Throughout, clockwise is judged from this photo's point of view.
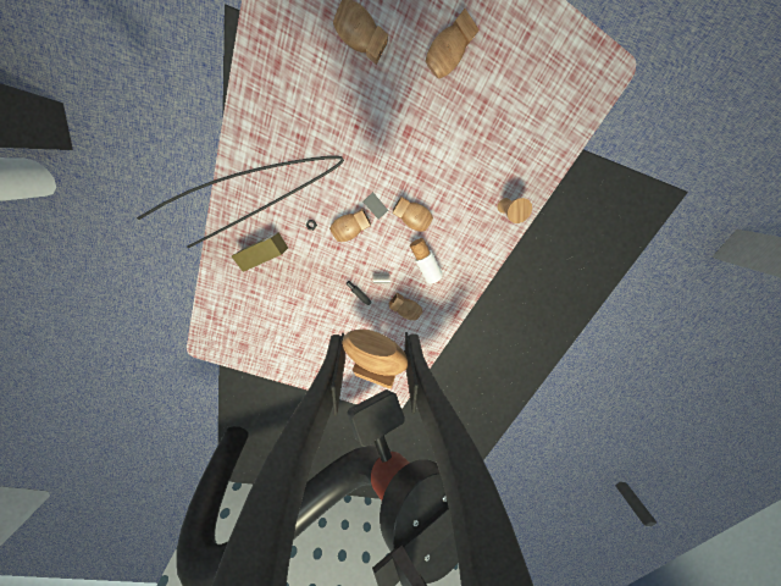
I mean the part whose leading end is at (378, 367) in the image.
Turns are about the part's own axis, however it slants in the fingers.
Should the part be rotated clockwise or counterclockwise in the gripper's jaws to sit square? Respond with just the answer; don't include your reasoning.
counterclockwise
